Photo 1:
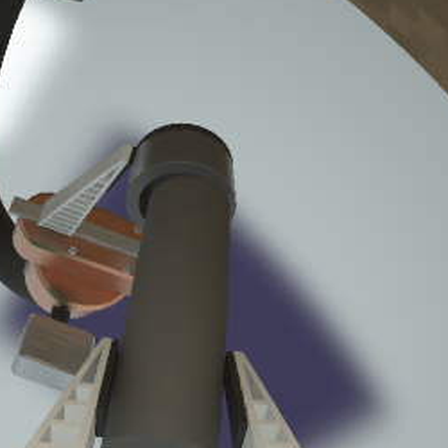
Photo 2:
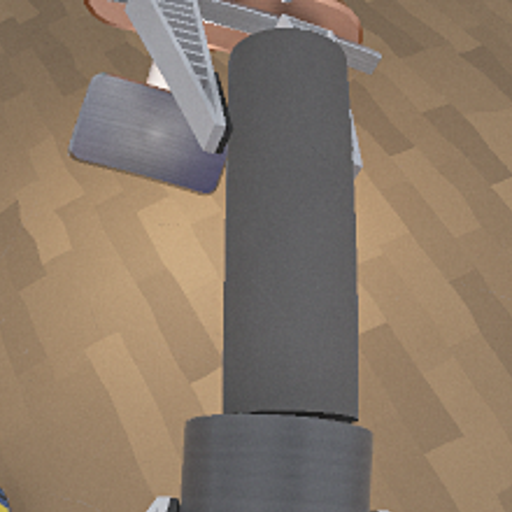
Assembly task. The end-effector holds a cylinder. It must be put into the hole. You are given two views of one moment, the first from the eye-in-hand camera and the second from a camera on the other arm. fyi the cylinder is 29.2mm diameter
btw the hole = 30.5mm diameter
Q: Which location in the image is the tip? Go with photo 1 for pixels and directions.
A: x=189, y=208

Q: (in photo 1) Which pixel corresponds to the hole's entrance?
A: x=180, y=206

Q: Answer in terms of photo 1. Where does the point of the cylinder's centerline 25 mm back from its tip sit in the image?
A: x=183, y=258

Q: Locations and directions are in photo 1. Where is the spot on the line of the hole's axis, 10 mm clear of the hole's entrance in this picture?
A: x=180, y=224

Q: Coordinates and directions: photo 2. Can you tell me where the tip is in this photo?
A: x=290, y=419

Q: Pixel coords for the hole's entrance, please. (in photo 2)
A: x=279, y=427

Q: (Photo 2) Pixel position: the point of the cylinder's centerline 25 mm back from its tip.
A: x=290, y=307

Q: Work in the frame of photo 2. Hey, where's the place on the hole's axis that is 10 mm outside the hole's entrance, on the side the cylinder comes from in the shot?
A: x=281, y=381

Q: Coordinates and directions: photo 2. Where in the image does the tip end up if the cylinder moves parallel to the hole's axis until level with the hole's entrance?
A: x=289, y=429

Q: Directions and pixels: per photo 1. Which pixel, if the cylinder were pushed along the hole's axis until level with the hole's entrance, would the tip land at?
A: x=189, y=204

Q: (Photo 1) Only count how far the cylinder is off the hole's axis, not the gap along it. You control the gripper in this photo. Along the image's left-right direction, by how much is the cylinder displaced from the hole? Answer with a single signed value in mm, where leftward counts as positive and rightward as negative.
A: -3 mm

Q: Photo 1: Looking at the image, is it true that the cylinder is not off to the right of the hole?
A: No

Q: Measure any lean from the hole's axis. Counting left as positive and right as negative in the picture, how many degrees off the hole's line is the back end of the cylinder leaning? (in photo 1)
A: 3°

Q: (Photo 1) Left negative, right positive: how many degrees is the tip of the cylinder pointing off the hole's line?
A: 3°

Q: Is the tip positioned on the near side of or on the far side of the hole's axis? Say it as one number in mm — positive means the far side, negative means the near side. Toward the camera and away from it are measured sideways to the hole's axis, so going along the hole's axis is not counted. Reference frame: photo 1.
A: -1
